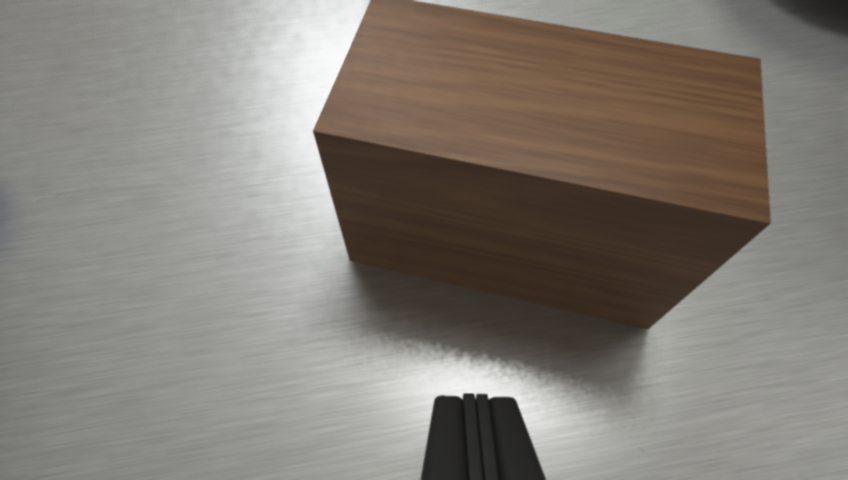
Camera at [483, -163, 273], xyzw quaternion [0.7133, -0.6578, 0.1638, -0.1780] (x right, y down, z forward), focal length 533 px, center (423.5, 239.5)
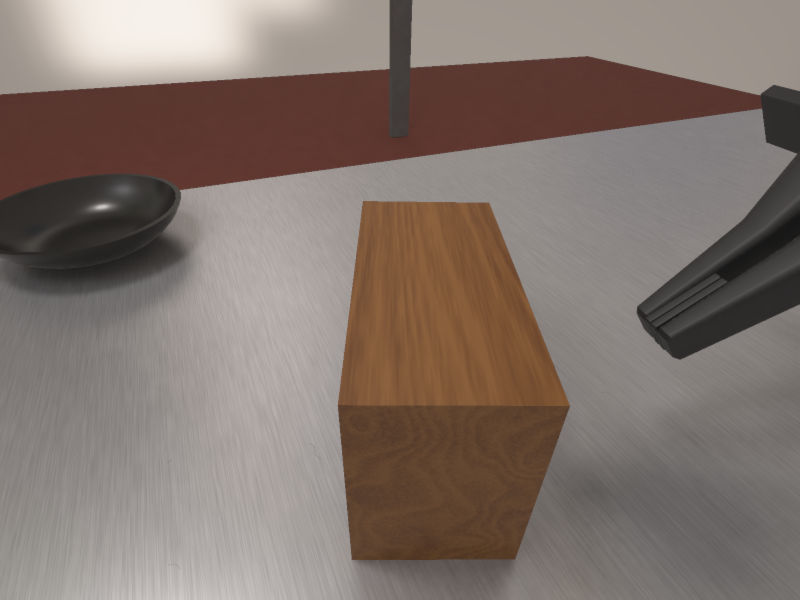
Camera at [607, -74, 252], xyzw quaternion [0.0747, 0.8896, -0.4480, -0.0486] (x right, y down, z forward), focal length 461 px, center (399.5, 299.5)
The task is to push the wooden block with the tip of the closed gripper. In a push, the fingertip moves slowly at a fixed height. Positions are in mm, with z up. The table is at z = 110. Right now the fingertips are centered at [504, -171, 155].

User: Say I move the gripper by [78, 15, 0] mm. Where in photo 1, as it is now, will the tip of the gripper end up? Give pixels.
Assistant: [431, 127]

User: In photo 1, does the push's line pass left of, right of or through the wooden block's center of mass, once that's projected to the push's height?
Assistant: Left of it

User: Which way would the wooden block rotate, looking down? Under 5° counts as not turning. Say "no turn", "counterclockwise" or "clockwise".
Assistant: clockwise

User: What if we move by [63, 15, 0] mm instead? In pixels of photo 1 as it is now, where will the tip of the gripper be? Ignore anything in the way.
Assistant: [425, 169]

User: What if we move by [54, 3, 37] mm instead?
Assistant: [482, 101]

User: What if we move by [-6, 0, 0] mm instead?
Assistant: [472, 449]

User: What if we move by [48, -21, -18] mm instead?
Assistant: [547, 259]

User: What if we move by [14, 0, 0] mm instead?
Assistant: [475, 355]
